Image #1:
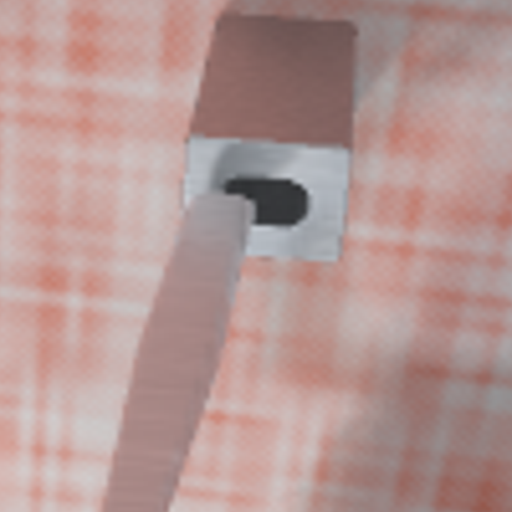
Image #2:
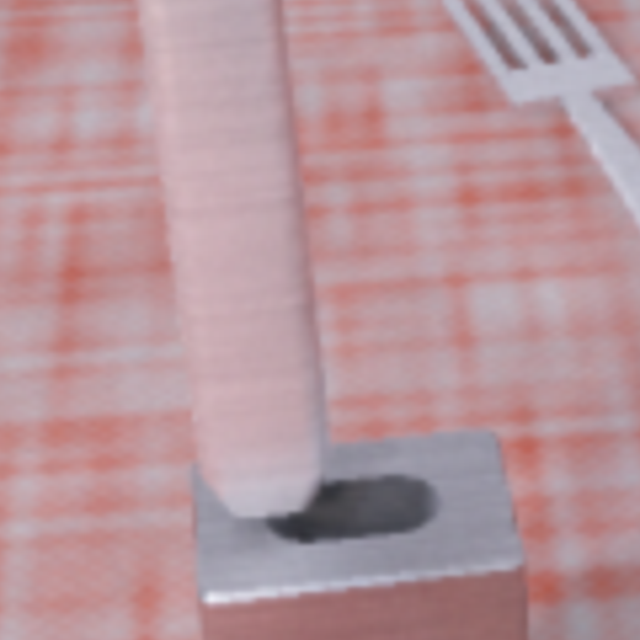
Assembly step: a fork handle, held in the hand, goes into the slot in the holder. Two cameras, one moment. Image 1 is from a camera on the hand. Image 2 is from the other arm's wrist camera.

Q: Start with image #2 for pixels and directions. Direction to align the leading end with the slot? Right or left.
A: Right
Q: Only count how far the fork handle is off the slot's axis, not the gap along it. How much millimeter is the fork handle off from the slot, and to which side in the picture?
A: 6.5 mm to the left
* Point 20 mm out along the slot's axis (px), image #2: (335, 299)
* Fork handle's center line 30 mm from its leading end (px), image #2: (230, 165)
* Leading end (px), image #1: (222, 201)
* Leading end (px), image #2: (272, 507)
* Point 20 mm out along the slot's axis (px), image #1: (256, 259)
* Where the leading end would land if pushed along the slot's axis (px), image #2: (273, 517)
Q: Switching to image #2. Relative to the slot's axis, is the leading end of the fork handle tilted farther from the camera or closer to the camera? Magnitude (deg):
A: Closer, 6.5°
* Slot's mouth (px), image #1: (264, 201)
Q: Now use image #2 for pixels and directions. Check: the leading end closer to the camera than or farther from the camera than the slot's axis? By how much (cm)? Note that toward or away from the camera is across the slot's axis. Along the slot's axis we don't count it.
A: Closer, 0.01 cm
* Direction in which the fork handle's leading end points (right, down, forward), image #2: [0.05, 0.90, 0.43]
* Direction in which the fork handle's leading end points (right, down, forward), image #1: [0.14, -0.47, 0.87]
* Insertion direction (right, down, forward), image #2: [0.02, 0.85, 0.52]
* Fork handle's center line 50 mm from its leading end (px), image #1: (188, 322)
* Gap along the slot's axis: 0.10 cm
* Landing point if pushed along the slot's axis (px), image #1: (223, 198)
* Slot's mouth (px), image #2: (353, 508)
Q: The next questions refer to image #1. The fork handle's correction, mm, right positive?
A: 6.5 mm
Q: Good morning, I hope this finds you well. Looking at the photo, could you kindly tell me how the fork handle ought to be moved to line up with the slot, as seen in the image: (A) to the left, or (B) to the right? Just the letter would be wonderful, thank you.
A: B
